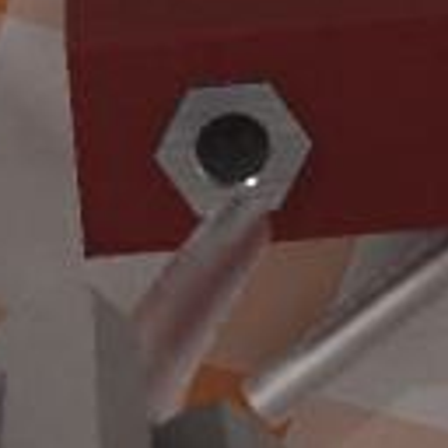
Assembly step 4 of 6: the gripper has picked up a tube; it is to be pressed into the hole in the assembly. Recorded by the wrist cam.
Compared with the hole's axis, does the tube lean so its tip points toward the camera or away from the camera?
Away

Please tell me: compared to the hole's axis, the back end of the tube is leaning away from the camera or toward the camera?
Toward

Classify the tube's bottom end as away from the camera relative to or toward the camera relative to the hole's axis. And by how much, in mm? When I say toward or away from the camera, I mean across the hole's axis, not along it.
Away, 3.6 mm

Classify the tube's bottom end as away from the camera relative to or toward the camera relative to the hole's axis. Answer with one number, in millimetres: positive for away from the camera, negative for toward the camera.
3.6

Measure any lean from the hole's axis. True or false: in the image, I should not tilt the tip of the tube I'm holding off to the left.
False

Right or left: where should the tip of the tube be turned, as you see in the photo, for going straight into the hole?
left

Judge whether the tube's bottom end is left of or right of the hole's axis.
Left

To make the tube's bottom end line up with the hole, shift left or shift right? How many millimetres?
Right, 1.2 mm
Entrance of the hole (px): x=233, y=150
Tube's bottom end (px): x=238, y=229
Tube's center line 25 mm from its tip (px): x=213, y=265
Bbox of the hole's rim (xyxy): [196, 115, 271, 185]
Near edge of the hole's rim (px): x=226, y=116
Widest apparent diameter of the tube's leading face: 66 px
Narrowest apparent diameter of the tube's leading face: 64 px
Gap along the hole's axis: 13.2 mm
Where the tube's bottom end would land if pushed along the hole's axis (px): x=229, y=179
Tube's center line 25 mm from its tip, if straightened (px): x=260, y=339
